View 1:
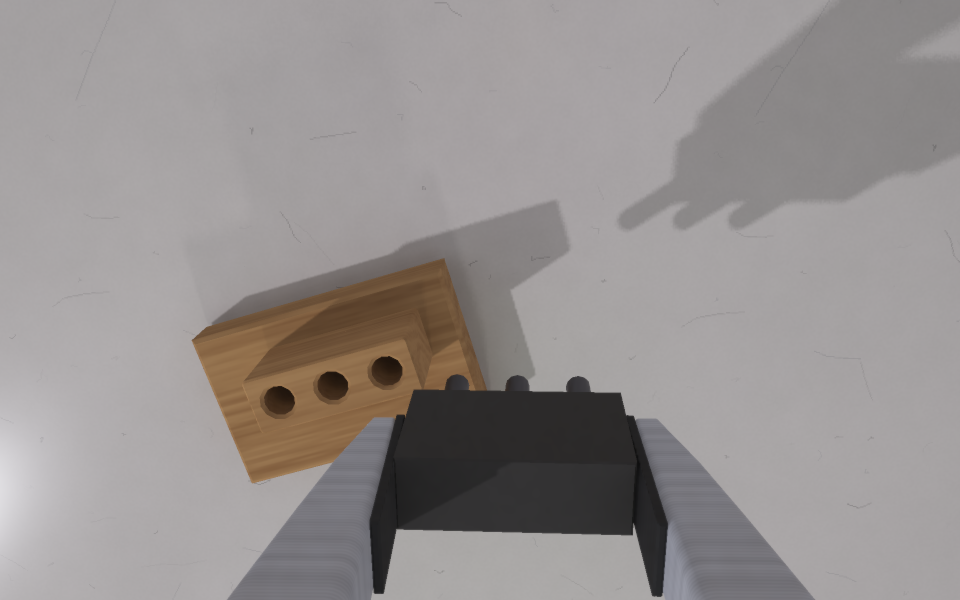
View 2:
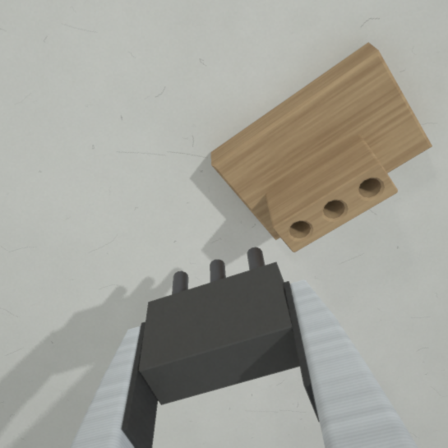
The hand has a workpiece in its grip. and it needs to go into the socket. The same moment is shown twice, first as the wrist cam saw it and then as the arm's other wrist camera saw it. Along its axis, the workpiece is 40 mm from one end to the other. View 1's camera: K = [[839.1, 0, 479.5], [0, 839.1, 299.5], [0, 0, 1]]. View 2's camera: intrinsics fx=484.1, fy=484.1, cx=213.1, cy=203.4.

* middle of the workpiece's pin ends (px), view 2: (217,265)
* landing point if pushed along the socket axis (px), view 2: (216,255)
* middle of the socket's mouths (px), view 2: (334,210)

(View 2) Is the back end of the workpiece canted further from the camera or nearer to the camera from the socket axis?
nearer

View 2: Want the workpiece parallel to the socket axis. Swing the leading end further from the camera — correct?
no

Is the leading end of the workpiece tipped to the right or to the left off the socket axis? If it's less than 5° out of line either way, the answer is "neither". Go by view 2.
neither
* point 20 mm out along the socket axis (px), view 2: (352,251)
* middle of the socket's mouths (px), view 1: (332,387)
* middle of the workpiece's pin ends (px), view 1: (517,386)
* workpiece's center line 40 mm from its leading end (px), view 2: (223,367)
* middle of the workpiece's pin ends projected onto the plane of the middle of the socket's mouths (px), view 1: (517,376)
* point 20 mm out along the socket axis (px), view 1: (309,428)

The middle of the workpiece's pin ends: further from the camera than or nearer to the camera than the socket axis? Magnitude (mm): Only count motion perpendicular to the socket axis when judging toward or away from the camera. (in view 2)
further, 7 mm

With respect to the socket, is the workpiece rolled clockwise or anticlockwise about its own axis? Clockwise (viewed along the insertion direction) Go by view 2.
clockwise

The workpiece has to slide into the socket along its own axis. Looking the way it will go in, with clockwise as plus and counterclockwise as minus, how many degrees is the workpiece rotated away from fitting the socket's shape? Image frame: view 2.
+17°
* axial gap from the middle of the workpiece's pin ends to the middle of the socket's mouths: 5 mm

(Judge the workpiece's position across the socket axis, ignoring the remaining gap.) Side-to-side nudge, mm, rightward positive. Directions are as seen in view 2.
38 mm

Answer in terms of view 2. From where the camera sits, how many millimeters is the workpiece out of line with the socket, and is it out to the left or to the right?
38 mm, to the left
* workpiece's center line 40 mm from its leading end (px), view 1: (514,497)
